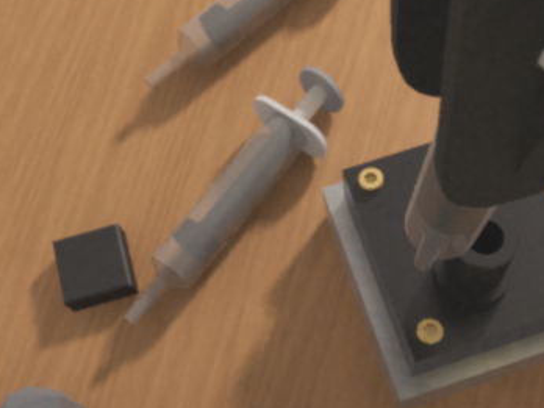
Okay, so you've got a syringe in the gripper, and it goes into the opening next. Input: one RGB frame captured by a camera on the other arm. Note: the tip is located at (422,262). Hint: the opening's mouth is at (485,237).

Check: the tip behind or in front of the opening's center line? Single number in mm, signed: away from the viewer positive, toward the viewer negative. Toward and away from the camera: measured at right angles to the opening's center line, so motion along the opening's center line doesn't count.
-9.4
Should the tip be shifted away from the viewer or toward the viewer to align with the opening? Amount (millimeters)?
9.4 mm away
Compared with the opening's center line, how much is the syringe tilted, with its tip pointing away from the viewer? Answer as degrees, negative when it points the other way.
+0.1
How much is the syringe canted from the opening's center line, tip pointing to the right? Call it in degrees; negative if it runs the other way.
-6.8
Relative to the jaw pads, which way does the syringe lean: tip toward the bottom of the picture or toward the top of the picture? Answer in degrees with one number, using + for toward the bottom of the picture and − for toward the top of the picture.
-3.7
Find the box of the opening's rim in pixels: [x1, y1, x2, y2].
[466, 219, 504, 254]
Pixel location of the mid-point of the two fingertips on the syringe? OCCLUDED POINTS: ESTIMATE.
(488,136)
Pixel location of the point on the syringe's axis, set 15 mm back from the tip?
(438,229)
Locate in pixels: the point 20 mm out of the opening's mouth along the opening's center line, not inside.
(504,183)
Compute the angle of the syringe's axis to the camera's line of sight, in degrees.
24.5
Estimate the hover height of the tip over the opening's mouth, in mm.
1.7
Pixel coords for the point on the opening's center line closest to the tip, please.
(486,233)
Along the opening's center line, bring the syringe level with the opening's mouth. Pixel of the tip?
(422,265)
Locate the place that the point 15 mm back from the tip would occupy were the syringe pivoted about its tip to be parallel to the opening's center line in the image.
(429,226)
